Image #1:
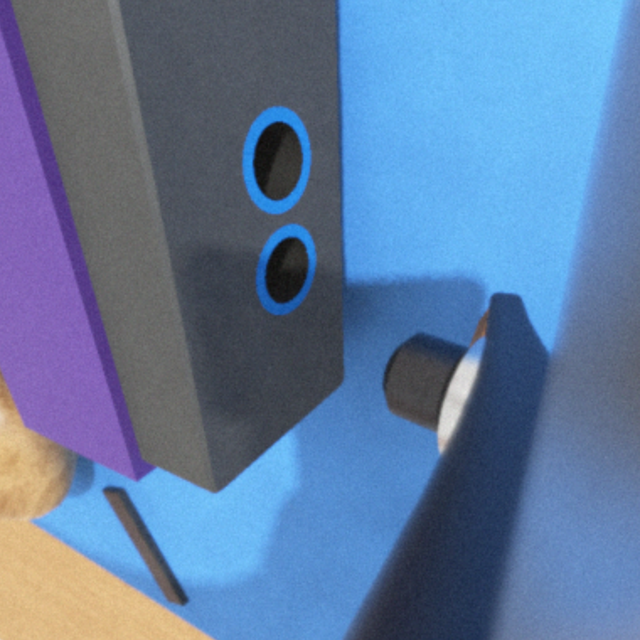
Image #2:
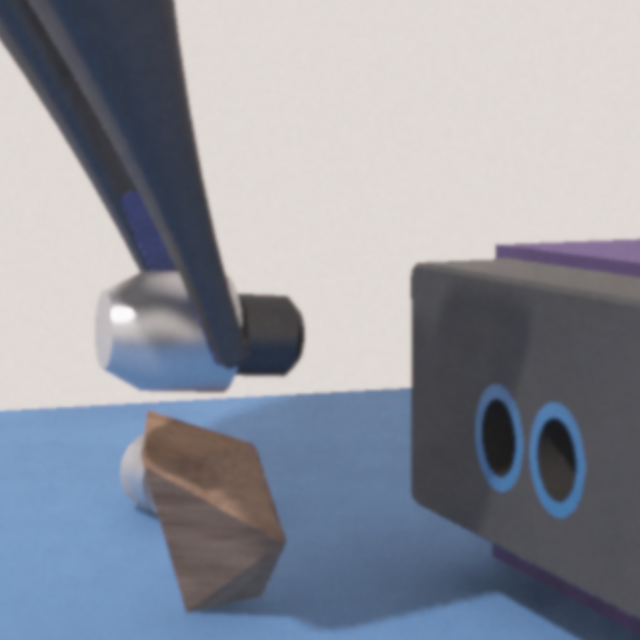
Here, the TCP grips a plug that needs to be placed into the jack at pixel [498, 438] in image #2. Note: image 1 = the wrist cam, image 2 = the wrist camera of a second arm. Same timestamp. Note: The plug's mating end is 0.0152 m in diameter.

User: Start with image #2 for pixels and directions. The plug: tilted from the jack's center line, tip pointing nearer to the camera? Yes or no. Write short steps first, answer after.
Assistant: If it were straight, the plug would be seen about 71° from end-on
It's seen about 70° from end-on
Its rear end leans 71 - 70 = 1° nearer to the camera, so its tip points further from the camera
=> no
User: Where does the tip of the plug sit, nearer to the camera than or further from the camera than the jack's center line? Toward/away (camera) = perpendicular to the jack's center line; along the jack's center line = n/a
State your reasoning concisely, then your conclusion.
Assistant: Image #2: tip at [295, 336], jack at [498, 438]
Image #1: tip at [400, 369], jack at [287, 270]
Let g be the gap along the axis, d the offset away from image #2's camera, and s the offset downward in image #2
s ≈ -22.0 mm
In image #2 it looks 35.8 mm out along the axis: 0.9 g + 0.43 d + 0.02 s = 35.8
In image #1 it looks 11.2 mm across the axis (down is positive): 0.77 d - 0.64 s = 11.2
Solving: g = 42.1 mm, d = -3.7 mm
=> nearer
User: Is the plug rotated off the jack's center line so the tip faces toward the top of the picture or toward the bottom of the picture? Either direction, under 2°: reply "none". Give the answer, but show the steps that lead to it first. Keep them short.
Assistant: Tip at [295, 336]
30 mm back along its center line: [137, 331]
If it were straight, that would be at [136, 345]
The difference has a component of 14.4 px toward the top of the picture
At about 5.62 px/mm, that's 14.4 / 5.62 = 2.6 mm
Its rear end leans asin(2.6 / 30) = 5° that way, so its tip points toward the bottom of the picture
=> down
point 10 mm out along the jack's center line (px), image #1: [324, 280]
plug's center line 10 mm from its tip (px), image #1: [450, 389]
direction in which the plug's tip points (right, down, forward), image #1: [-0.86, -0.31, 0.41]
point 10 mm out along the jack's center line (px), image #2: [452, 442]
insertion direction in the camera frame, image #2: [0.94, -0.09, 0.33]
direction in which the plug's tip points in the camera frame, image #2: [0.93, -0.01, 0.37]
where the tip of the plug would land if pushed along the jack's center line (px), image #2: [499, 324]
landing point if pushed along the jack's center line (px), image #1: [216, 308]
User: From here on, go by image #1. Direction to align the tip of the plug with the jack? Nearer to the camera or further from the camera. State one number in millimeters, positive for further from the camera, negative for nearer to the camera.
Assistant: 18.7
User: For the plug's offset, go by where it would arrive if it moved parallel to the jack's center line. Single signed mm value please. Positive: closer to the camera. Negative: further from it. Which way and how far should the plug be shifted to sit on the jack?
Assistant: -18.7
